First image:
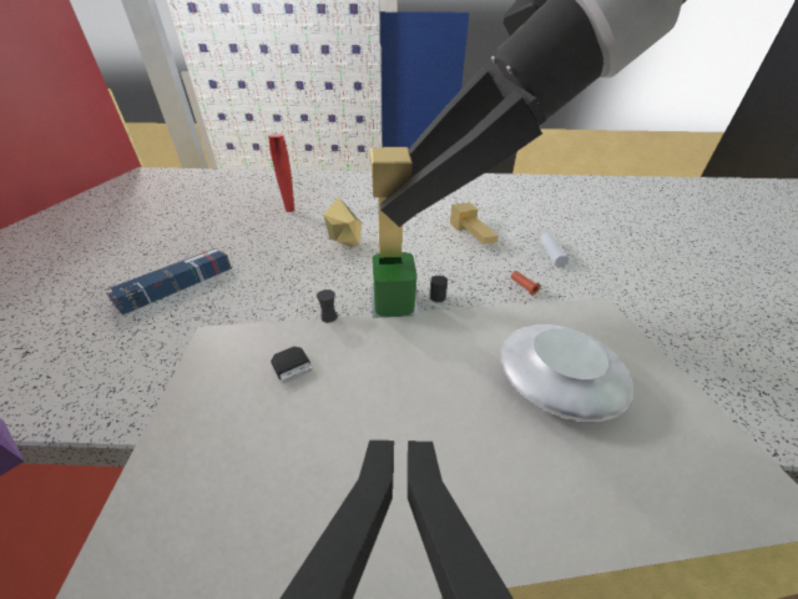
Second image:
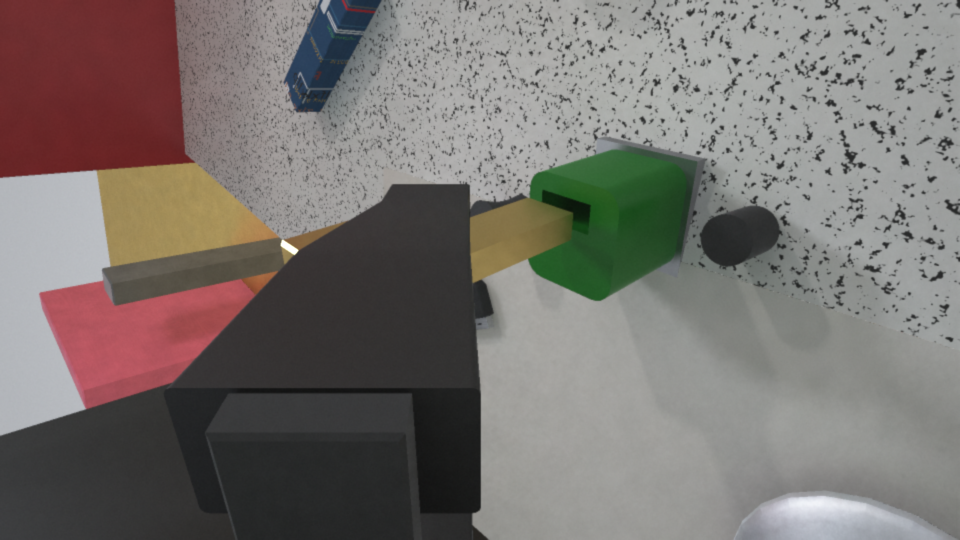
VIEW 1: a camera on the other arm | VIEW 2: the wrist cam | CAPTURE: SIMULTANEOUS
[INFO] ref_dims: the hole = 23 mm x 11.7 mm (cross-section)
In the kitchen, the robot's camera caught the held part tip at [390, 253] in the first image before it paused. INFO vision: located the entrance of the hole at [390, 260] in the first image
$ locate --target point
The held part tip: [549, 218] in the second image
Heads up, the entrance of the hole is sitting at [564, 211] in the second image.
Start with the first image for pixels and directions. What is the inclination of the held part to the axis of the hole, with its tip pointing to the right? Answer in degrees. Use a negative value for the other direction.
0

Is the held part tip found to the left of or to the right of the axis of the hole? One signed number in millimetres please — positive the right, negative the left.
-0.1
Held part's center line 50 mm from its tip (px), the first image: [390, 206]
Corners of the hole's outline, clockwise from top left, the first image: [378, 257], [401, 256], [402, 263], [379, 264]
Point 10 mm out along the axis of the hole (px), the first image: [390, 252]
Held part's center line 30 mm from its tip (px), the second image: [489, 241]
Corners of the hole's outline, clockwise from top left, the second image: [542, 189], [590, 205], [588, 235], [540, 217]
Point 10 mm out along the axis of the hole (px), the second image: [547, 218]
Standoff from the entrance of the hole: 8.7 mm
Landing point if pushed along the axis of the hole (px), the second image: [564, 212]
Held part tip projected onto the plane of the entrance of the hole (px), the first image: [390, 260]

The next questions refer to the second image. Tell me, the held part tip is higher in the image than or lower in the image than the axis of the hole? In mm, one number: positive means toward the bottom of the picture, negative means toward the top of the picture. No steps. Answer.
0.1
